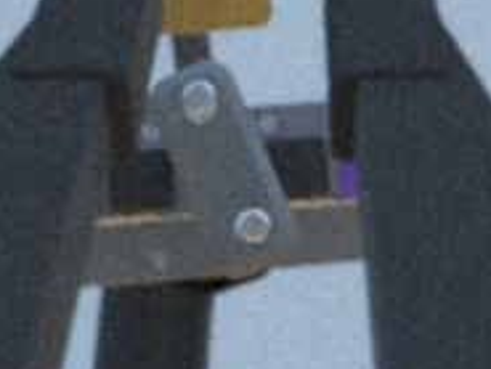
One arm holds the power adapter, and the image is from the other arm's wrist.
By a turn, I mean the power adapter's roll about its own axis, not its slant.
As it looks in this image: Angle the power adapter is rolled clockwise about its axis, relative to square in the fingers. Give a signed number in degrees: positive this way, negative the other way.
-19
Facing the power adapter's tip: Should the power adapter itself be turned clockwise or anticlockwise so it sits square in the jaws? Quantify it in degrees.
Clockwise, 19°
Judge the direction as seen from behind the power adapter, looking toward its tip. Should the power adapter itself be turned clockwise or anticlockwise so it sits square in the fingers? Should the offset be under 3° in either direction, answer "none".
Anticlockwise
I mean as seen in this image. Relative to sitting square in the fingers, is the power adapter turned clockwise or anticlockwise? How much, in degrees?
Anticlockwise, 19°
